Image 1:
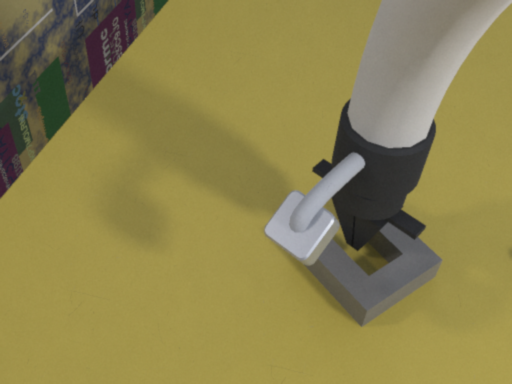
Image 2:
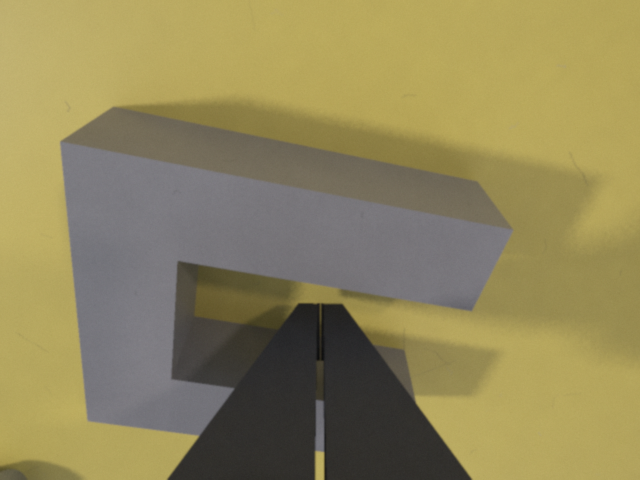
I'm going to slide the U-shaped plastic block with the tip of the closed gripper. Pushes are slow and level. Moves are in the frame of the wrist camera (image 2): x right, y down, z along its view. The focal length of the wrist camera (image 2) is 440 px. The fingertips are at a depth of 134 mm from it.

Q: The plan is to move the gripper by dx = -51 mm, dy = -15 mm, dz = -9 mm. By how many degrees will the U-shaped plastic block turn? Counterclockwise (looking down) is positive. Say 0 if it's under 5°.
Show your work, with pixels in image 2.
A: The push goes from (320, 308) to (139, 260).
In image 2, it goes mostly left.
The center of mass is at (250, 303). Projected to the push's height, it's at (252, 295).
The push's line passes through the center of mass.
Pushing left, through the center of mass, slides it with almost no turn.
Answer: 0
